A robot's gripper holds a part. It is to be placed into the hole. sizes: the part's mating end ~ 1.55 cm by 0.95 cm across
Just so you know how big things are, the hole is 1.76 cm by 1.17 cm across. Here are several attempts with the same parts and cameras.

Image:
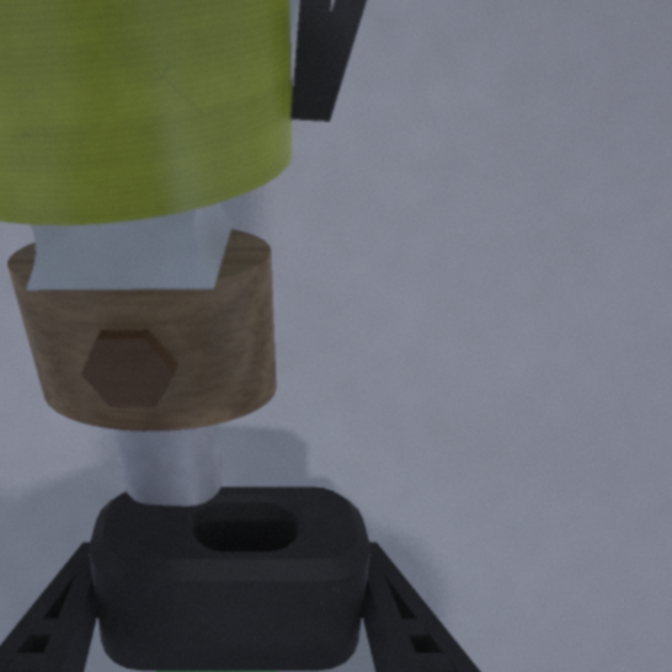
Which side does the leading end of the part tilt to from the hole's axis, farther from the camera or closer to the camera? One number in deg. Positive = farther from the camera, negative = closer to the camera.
5.6

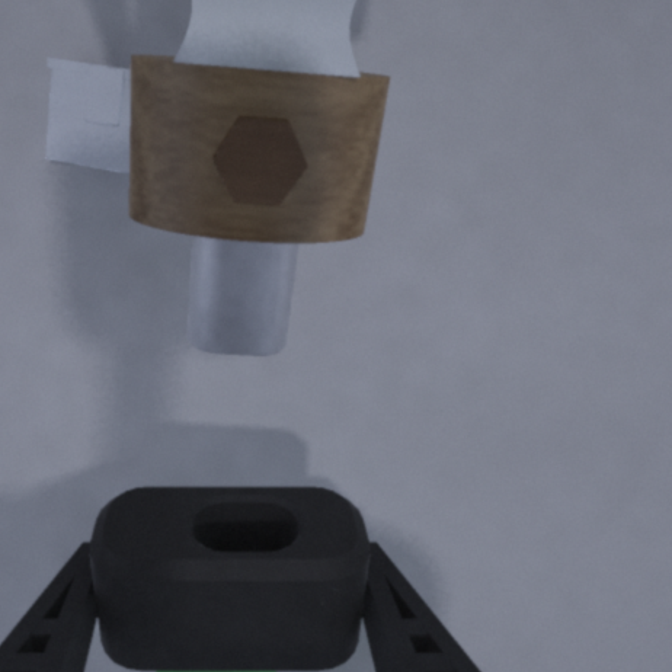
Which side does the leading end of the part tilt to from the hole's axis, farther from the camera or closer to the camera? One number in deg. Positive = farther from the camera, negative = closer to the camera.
-1.4

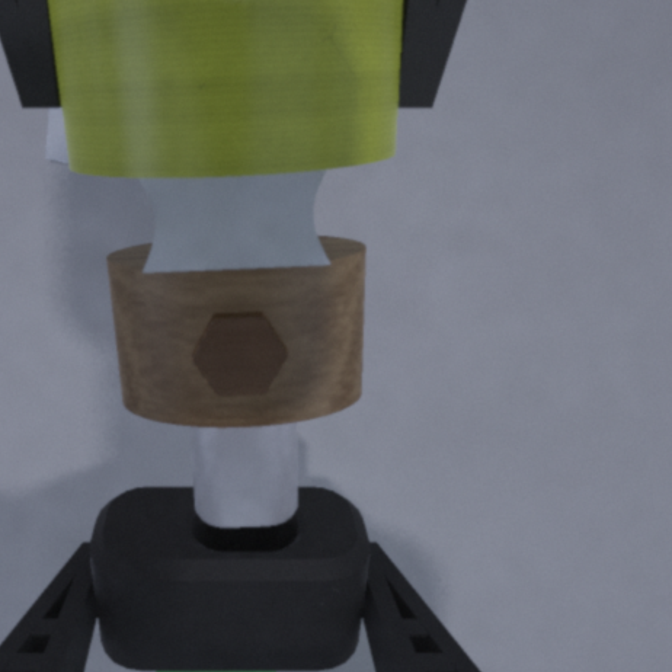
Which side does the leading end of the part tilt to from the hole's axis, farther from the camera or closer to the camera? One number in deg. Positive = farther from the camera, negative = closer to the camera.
-5.6

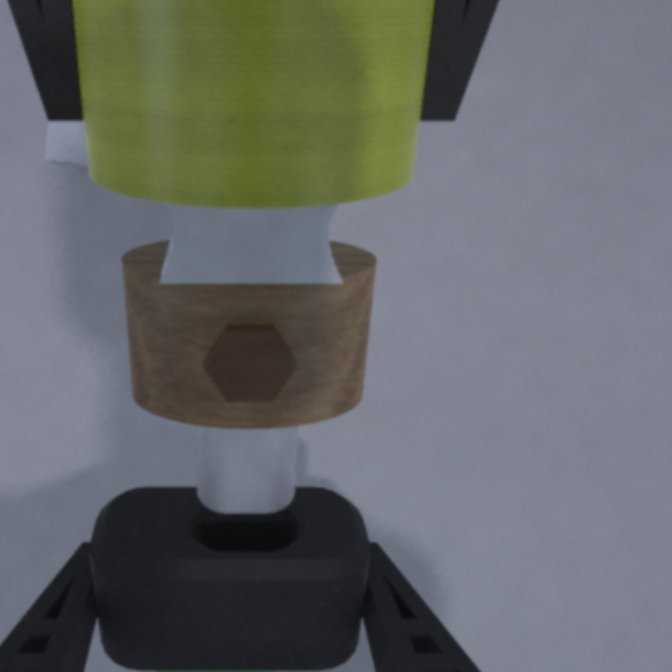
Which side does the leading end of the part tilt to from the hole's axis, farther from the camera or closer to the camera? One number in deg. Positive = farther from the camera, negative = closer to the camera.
0.0

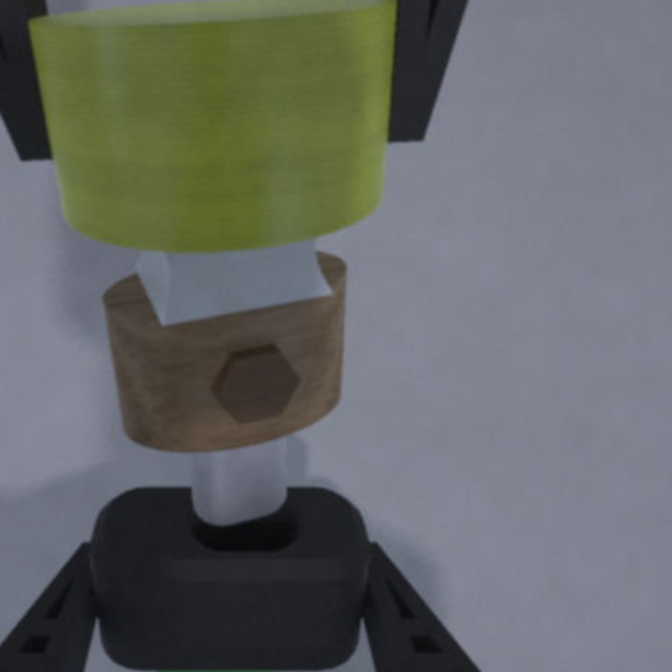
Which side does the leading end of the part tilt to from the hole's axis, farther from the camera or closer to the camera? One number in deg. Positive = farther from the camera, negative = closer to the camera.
3.2

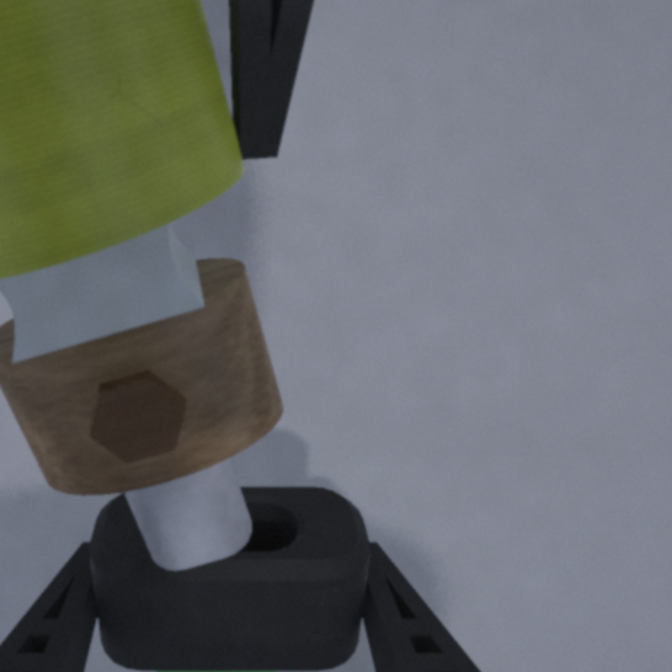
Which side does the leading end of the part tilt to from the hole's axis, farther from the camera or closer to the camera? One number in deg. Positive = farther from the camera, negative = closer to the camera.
-0.3

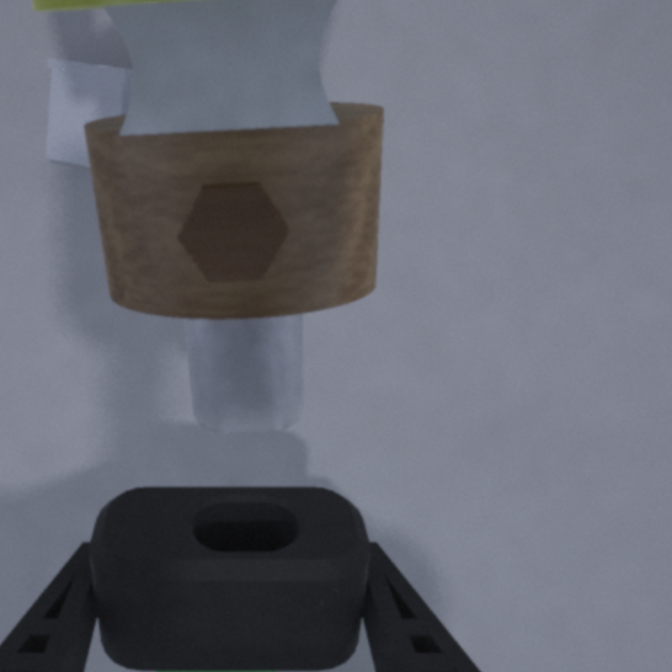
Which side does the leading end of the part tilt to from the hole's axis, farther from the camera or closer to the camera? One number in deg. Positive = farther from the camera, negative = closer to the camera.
0.3

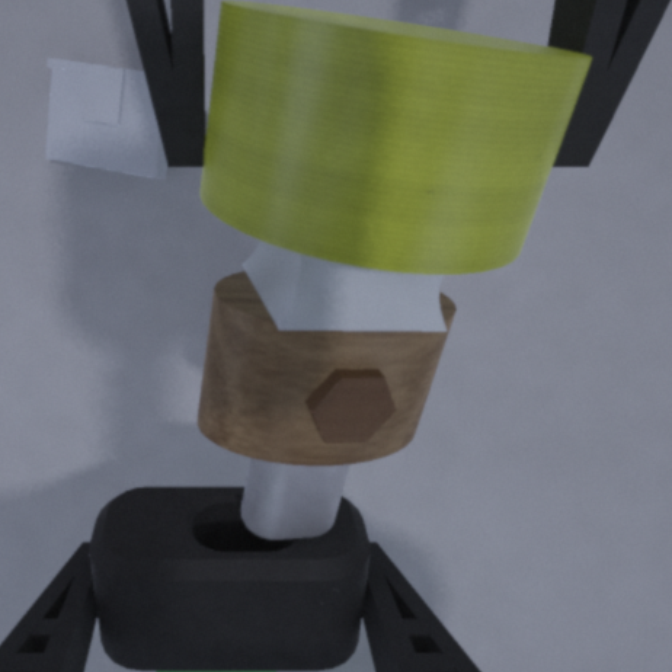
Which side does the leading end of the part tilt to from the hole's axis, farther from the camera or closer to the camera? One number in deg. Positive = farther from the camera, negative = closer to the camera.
1.9
